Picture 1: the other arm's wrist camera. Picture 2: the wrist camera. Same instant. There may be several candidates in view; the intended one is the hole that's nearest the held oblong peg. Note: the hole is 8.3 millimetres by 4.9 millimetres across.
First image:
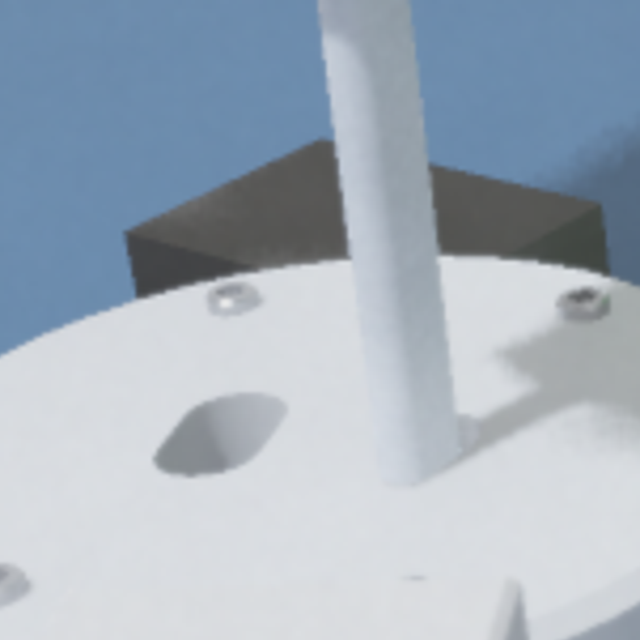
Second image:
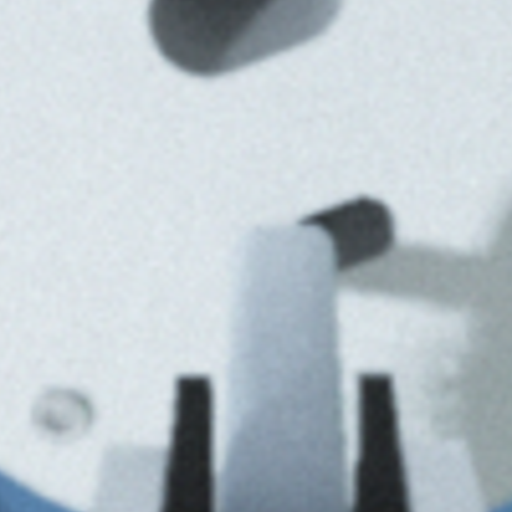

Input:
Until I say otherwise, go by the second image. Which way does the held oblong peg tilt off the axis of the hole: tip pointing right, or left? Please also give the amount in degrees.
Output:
left, 1°

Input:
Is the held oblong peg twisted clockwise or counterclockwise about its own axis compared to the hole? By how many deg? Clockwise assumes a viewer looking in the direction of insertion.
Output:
clockwise, 21°

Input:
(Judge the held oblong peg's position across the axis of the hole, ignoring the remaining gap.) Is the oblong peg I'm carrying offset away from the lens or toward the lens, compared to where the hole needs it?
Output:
It's offset away from the lens.

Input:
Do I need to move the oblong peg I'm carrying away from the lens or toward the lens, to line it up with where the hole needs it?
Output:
I need to move it toward the lens.

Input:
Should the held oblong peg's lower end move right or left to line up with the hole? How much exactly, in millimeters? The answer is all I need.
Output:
right, 4 mm

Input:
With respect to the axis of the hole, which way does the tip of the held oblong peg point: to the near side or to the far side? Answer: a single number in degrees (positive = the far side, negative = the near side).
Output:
-1
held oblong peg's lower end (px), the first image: [420, 462]
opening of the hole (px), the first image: [445, 438]
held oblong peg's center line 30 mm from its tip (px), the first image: [373, 80]
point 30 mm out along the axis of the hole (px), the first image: [390, 64]
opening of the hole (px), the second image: [341, 236]
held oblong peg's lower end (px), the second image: [282, 251]
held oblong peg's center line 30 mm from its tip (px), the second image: [284, 433]
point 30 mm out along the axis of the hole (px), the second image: [344, 410]
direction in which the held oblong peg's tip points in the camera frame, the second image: [0.01, -0.49, 0.87]
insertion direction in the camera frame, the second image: [0.03, -0.48, 0.88]
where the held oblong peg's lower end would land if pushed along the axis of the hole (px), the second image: [283, 250]
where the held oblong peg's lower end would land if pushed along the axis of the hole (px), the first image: [420, 465]
